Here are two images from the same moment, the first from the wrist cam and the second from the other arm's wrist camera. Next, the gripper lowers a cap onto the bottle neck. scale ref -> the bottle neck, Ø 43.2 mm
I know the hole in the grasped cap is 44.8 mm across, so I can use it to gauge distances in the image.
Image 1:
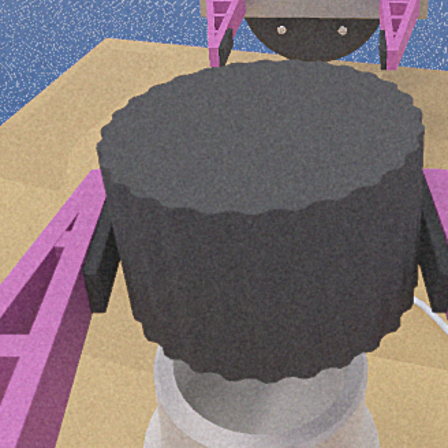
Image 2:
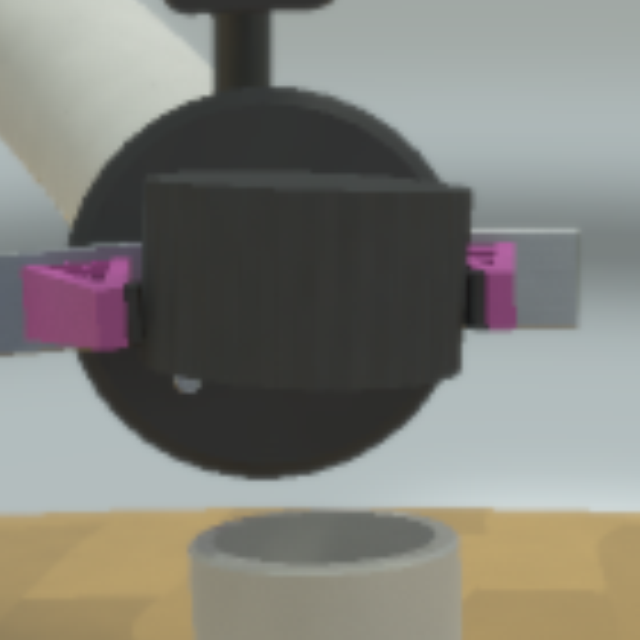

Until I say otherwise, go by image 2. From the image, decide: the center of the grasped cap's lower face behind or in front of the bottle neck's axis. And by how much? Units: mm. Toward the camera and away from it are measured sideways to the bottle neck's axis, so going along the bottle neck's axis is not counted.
behind, 4.5 mm
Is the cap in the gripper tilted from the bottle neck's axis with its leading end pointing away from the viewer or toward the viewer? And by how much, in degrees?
away, 1.9 degrees
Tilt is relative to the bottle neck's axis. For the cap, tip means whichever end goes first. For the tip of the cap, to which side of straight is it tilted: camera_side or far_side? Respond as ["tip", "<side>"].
["tip", "far_side"]
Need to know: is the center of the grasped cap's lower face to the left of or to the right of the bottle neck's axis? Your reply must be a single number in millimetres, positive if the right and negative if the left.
-2.7
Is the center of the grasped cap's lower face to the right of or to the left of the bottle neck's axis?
left
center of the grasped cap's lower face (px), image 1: [272, 267]
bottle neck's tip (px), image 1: [260, 355]
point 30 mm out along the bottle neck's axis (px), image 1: [259, 239]
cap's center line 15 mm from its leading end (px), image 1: [266, 195]
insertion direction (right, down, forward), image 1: [0.00, 0.87, 0.49]
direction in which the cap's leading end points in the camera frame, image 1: [0.07, 0.89, 0.46]
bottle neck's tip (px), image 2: [324, 536]
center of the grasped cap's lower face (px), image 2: [300, 361]
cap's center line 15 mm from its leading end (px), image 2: [304, 268]
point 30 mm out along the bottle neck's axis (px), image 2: [317, 350]
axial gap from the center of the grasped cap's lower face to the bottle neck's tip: 27.6 mm
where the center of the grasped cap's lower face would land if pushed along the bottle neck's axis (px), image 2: [307, 530]
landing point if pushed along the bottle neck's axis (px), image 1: [272, 374]
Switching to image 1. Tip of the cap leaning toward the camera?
Yes
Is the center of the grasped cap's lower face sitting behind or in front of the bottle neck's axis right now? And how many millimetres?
in front, 4.7 mm
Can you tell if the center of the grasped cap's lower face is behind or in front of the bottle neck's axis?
in front
